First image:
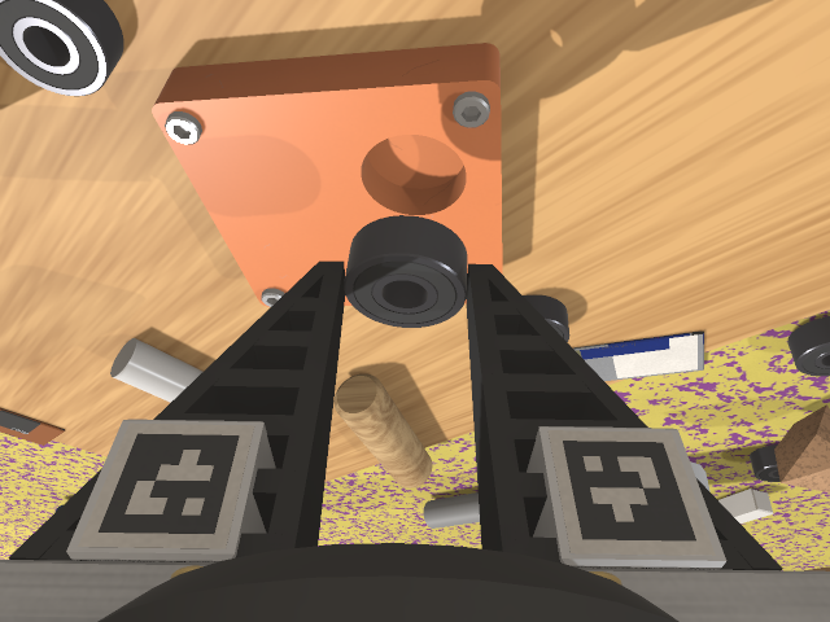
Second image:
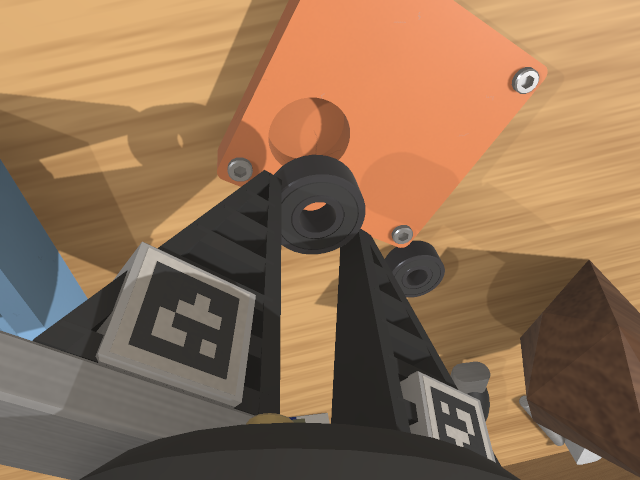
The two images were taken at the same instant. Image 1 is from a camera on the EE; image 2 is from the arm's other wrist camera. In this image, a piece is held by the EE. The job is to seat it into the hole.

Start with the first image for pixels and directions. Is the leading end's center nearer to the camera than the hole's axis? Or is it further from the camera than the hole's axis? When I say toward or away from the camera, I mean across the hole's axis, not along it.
nearer
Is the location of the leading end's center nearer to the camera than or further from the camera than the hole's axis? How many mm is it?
nearer, 3.7 mm
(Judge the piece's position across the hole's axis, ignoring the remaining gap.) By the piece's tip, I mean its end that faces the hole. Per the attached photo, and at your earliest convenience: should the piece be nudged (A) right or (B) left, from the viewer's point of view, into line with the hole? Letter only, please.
B
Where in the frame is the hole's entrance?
(413, 177)
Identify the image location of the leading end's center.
(408, 257)
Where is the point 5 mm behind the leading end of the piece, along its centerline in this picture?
(406, 278)
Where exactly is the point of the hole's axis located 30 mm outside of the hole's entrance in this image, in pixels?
(401, 288)
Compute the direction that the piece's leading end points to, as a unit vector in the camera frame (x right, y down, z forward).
[0.07, -0.81, 0.58]
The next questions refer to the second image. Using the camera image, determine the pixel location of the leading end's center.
(312, 196)
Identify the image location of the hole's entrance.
(309, 137)
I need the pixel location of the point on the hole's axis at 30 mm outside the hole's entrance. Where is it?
(328, 197)
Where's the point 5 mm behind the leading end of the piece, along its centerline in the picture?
(315, 208)
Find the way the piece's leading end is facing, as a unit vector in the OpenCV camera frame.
[-0.15, -0.62, 0.77]
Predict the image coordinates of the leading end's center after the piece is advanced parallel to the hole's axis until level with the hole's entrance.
(299, 145)
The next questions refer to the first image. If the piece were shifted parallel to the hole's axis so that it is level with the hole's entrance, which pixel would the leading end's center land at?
(418, 165)
